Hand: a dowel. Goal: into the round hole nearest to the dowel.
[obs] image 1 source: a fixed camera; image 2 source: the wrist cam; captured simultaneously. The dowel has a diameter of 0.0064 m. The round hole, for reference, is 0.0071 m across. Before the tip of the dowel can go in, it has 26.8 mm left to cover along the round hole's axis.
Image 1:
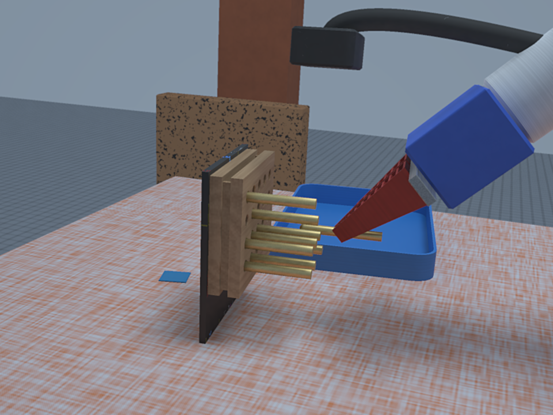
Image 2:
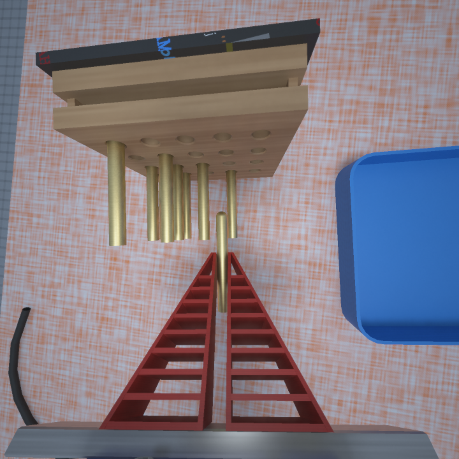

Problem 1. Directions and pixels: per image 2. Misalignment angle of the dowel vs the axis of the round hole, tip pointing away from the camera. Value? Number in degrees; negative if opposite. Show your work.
Tip at (221, 211)
50 mm back along its center line: (223, 300)
If it were straight, that would be at (223, 300)
The difference has a component of 0.0 px away from the camera
At about 0.69 px/mm, that's 0.0 / 0.69 = 0.0 mm
Its back end leans asin(0.0 / 50) = 0° that way
=> 0

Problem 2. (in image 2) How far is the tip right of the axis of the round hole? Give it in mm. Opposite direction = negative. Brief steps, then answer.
Tip at (221, 211), round hole at (229, 163)
Gap along the axis ≈ 26.8 mm
Pushed straight in, it lands at (220, 163)
Its miss has a component of 8.6 px left
Scale that way ≈ 1.77 px/mm
Offset = 8.6 / 1.77 = 4.9 mm
=> -4.9

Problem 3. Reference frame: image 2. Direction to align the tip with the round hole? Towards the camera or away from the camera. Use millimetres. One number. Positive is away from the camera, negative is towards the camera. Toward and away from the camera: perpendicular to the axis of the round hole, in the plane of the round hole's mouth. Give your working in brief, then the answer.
Image 2: tip at (221, 211), round hole at (229, 163)
Image 1: tip at (299, 227), round hole at (262, 222)
Let g be the gap along the axis, d the offset away from image 2's camera, and s the offset to the right in image 2
s ≈ -4.9 mm
In image 2 it looks 25.2 mm out along the axis: 0.94 g + 0.33 d + 0.01 s = 25.2
In image 1 it looks 0.7 mm across the axis (down is positive): 0.98 d - 0.22 s = 0.7
Solving: g = 27.0 mm, d = -0.4 mm
=> 0.4
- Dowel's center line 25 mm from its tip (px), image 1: (336, 231)
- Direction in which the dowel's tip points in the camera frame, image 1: [-0.98, -0.10, 0.19]
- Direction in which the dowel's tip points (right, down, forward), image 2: [-0.02, -1.00, 0.00]
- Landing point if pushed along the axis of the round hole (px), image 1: (261, 223)

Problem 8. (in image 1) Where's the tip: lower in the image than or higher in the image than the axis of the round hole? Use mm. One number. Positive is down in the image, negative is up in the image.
0.7
